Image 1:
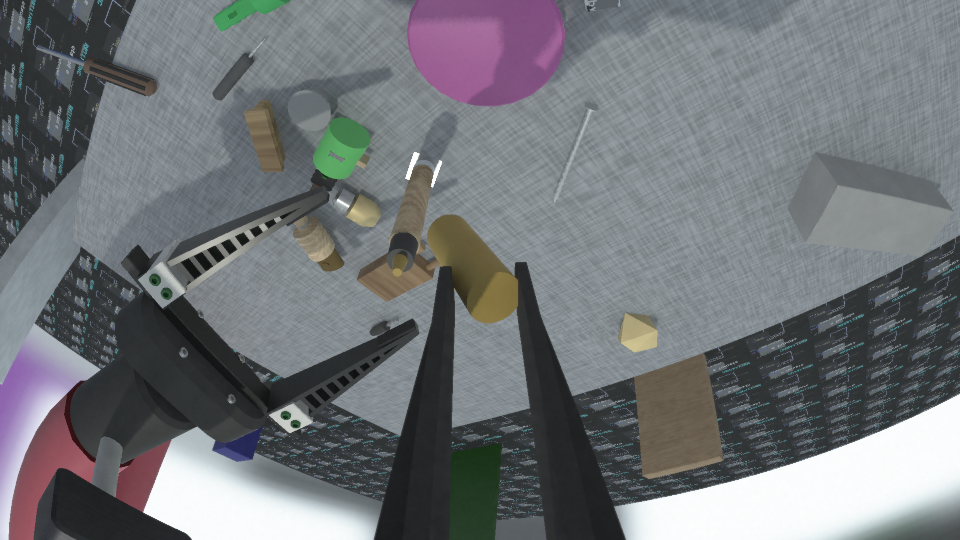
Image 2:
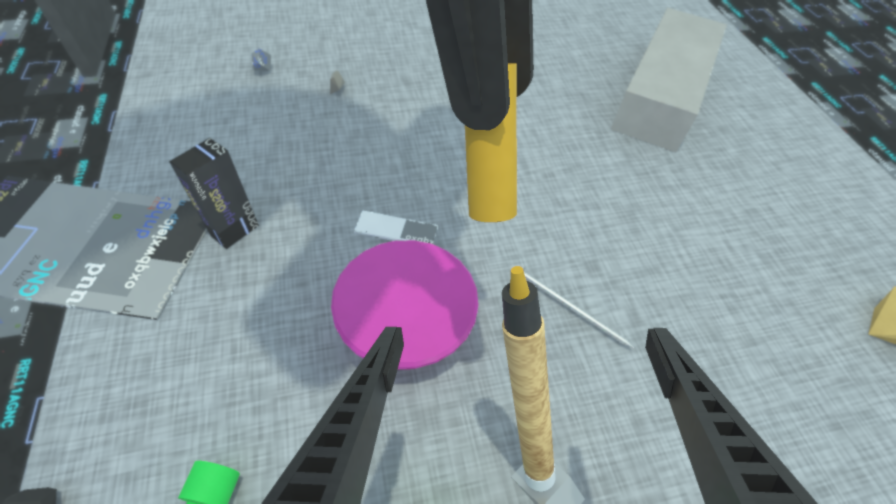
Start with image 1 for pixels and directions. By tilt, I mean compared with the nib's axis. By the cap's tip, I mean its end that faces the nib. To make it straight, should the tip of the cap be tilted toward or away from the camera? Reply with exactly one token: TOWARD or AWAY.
TOWARD
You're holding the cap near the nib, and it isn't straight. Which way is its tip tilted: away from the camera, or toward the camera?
away
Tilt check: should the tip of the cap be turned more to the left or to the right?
right
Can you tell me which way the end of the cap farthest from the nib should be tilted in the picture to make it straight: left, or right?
Left
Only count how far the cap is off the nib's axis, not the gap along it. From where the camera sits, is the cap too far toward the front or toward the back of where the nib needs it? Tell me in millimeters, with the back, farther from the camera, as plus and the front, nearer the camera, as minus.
-21.1 mm
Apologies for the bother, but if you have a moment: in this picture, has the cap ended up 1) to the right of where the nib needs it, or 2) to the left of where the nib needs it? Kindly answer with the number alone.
1
